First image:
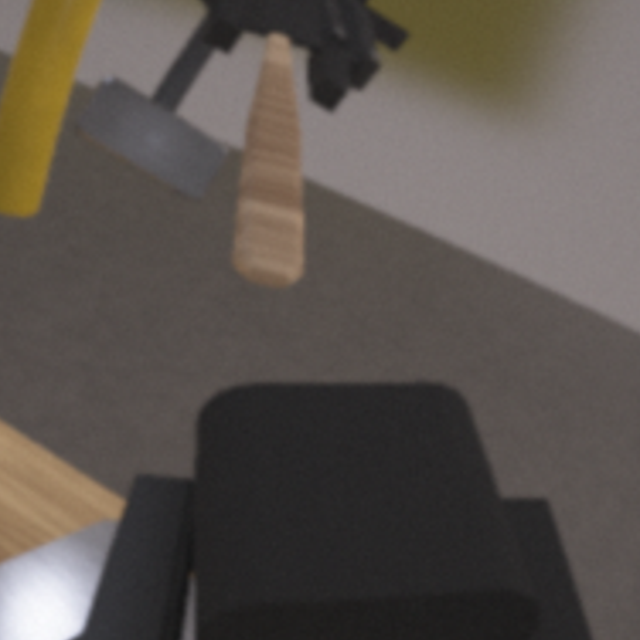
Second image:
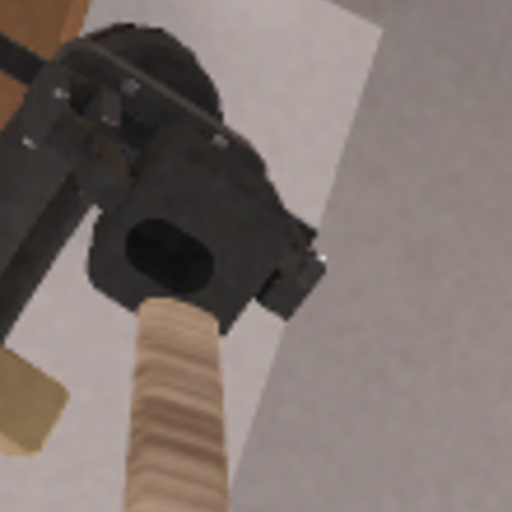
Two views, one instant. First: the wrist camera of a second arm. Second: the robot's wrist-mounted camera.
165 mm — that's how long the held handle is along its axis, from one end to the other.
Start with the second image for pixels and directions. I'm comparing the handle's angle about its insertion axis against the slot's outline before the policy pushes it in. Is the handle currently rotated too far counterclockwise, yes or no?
Yes.
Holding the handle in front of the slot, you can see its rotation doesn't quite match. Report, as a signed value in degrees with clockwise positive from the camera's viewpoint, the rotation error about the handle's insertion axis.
-14 degrees
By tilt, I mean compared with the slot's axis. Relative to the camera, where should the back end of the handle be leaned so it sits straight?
Toward the camera
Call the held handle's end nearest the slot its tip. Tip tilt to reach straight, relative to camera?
8° away from the camera.
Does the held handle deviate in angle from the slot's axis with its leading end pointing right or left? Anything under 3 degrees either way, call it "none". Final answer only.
none
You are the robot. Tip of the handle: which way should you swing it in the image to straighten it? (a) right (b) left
b
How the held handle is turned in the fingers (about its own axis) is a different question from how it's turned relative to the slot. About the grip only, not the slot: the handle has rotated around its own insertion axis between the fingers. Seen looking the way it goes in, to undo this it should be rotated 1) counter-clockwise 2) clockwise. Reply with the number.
1
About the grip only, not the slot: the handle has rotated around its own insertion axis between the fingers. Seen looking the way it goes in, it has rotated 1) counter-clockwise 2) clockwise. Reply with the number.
2
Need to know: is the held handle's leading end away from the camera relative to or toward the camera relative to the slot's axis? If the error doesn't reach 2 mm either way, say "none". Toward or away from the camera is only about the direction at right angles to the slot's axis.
toward
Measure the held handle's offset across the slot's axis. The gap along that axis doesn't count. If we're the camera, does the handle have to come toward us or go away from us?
away from us
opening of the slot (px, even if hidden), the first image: (307, 463)
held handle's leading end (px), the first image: (267, 277)
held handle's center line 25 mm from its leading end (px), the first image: (270, 208)
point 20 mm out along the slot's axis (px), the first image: (296, 376)
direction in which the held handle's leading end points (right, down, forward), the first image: [0.06, 0.68, -0.73]
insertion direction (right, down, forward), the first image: [0.14, 0.58, -0.80]
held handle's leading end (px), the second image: (178, 311)
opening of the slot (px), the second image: (169, 256)
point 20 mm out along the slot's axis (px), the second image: (170, 282)
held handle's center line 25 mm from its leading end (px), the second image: (178, 380)
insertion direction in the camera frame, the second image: [-0.03, -0.45, 0.89]
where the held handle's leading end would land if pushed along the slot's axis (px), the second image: (174, 230)
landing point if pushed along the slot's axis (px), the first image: (286, 491)
